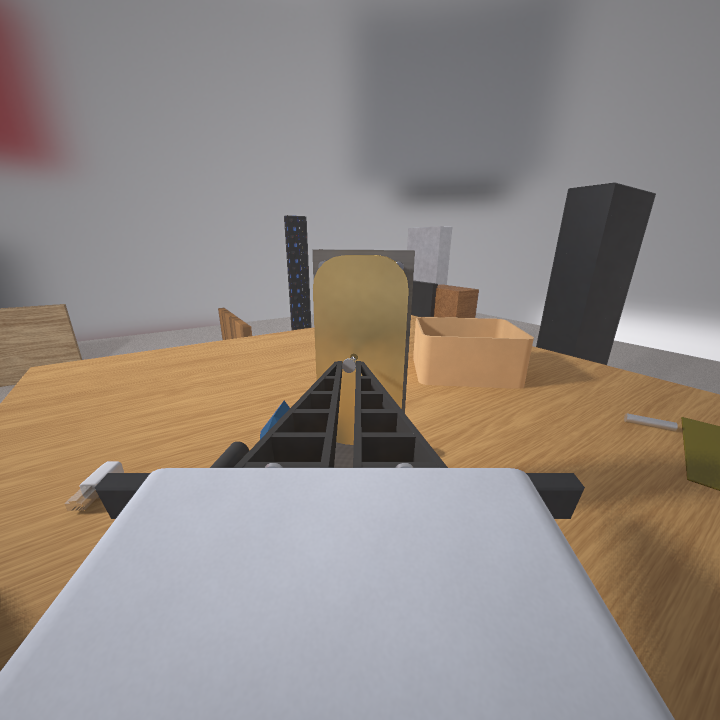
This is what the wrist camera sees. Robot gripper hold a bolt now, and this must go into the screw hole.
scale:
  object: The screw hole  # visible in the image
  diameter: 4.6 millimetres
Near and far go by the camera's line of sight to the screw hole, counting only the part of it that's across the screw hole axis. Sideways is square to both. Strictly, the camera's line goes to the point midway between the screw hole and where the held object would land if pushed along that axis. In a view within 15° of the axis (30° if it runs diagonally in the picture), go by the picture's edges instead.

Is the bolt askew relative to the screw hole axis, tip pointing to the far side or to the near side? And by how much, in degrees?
far side, 7°

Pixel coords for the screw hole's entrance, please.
(353, 357)

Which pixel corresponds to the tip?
(353, 359)

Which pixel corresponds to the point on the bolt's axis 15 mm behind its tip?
(349, 365)

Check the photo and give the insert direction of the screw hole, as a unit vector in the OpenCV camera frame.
[0.12, -0.33, 0.93]

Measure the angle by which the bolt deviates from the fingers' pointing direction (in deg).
16°

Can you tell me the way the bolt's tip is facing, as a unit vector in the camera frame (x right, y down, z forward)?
[0.11, -0.21, 0.97]

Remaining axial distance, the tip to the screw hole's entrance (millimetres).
3.8 mm

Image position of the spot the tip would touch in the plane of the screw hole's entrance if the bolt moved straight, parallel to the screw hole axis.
(354, 356)

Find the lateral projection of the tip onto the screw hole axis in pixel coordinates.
(353, 359)

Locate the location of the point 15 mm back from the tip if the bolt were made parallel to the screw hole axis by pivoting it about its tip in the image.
(348, 369)
